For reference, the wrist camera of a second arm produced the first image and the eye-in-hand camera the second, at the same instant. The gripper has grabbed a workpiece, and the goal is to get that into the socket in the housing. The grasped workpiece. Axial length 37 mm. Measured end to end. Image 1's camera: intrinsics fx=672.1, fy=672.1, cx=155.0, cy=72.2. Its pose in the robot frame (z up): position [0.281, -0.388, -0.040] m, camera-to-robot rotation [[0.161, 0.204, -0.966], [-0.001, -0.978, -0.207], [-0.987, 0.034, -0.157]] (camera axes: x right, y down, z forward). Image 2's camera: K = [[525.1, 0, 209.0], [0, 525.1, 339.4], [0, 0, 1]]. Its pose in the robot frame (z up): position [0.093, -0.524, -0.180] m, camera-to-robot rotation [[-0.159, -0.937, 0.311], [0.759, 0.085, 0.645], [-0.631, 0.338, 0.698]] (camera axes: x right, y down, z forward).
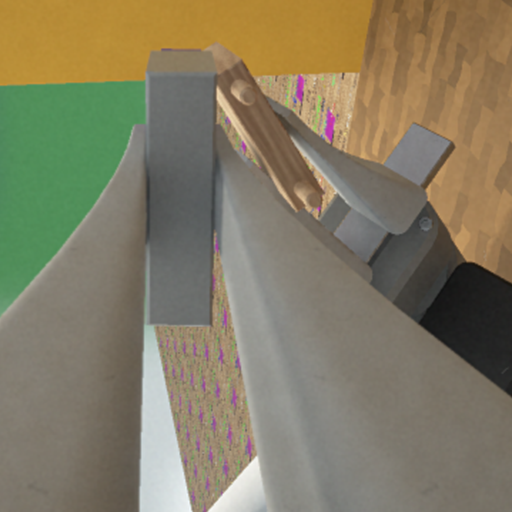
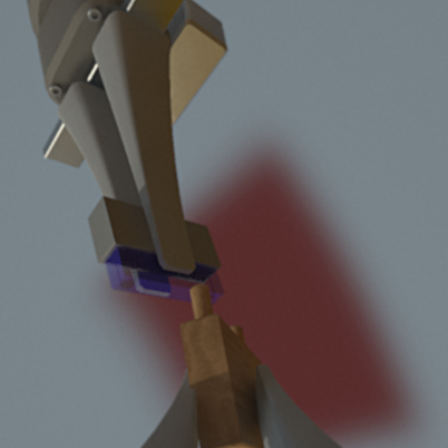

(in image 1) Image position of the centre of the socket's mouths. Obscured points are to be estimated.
[180, 145]
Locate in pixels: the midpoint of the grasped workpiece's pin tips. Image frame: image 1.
[283, 150]
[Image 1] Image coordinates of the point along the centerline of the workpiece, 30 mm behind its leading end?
[247, 116]
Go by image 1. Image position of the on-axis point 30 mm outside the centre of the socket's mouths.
[180, 106]
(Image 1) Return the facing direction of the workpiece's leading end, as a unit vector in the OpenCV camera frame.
[0.14, 0.20, -0.97]
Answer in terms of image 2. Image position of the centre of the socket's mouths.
[171, 292]
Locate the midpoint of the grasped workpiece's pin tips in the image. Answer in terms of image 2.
[218, 309]
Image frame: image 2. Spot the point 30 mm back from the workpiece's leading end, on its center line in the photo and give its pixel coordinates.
[241, 426]
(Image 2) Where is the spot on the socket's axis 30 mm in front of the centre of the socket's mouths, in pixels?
[197, 377]
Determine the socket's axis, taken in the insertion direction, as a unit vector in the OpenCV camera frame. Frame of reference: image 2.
[-0.28, -0.85, 0.44]
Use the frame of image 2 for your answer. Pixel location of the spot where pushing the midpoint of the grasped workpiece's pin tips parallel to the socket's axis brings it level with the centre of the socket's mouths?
[193, 237]
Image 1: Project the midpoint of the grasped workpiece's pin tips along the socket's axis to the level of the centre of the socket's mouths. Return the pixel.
[301, 188]
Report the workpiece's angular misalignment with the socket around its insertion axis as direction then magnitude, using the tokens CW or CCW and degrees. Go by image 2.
CW 33
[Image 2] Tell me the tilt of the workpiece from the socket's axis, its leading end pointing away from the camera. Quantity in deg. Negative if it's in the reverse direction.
-7
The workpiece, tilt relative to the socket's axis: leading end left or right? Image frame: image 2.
right
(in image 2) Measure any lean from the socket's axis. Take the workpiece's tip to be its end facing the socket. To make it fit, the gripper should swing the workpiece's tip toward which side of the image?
Left
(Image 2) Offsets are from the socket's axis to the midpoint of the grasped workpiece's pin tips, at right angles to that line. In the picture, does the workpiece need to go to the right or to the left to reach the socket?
It needs to go to the left.
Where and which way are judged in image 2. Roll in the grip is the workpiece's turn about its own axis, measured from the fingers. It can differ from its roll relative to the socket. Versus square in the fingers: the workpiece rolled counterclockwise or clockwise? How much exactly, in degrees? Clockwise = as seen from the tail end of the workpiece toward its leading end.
counterclockwise, 18 degrees
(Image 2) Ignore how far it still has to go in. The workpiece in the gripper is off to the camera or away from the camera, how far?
To the camera, 22.7 mm.
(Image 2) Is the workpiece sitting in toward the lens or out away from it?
in
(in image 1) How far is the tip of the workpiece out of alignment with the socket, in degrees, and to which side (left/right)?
10 degrees, right
